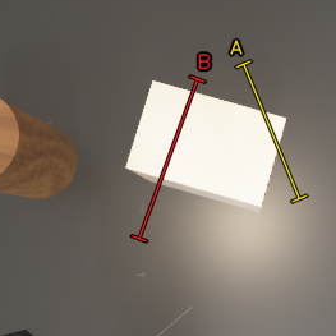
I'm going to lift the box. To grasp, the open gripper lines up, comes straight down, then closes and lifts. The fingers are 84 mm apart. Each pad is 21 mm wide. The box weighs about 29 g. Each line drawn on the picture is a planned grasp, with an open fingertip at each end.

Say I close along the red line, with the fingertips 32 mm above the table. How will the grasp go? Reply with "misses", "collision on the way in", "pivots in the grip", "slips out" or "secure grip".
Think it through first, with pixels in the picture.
Open fingertips: [139, 238] and [197, 79]
Way in: clear.
The fingers overlap it by 9 mm from their tips.
Width at the pads: 45 mm
Once gripped, the pads press on it about 5° from head-on.
Weight: about 29 g
Center of mass: [211, 152], 17 mm horizontally from the middle of where it's gripped
The pads can hold that.
Answer: secure grip
